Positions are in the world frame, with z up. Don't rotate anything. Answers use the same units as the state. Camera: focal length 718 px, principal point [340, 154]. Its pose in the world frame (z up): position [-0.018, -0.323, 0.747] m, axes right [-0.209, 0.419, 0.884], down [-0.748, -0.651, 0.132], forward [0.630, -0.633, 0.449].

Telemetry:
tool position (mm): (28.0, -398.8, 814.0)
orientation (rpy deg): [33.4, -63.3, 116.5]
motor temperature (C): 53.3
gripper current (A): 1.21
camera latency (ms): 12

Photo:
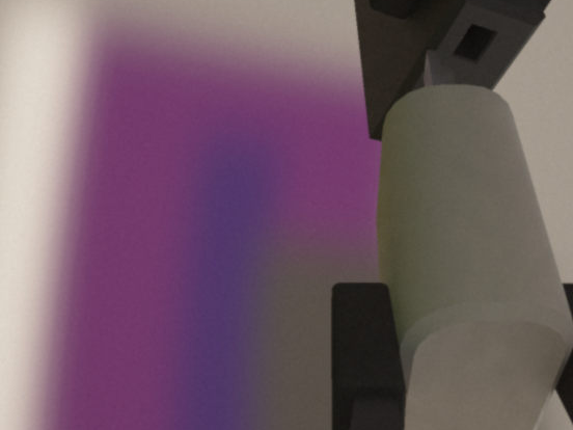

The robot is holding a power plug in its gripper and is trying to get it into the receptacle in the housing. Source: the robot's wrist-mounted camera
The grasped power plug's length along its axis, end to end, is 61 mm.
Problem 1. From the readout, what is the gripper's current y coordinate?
-398.8
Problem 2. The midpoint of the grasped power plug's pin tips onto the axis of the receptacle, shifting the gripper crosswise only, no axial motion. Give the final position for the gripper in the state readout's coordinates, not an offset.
(27.6, -395.3, 816.4)
